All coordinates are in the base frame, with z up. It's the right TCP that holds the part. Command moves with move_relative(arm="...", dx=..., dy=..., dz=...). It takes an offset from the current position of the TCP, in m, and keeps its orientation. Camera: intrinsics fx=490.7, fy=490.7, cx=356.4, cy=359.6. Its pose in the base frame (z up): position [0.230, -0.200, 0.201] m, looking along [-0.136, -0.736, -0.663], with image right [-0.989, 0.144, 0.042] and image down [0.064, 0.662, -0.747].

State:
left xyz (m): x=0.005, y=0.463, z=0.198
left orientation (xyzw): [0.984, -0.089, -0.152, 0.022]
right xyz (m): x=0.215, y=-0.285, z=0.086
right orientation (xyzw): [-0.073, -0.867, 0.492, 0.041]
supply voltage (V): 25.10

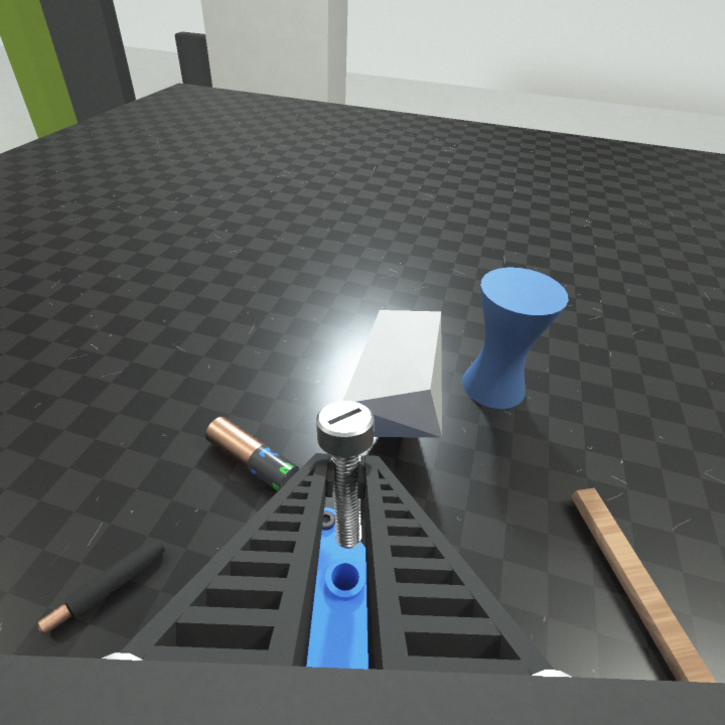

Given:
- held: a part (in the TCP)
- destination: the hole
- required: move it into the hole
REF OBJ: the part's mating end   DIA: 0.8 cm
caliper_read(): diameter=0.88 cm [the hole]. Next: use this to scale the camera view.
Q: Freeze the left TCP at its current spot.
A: move_relative(arm="left", dx=0.000, dy=0.000, dz=0.000)
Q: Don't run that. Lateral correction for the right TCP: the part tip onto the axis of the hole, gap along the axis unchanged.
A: move_relative(arm="right", dx=0.002, dy=0.007, dz=0.000)
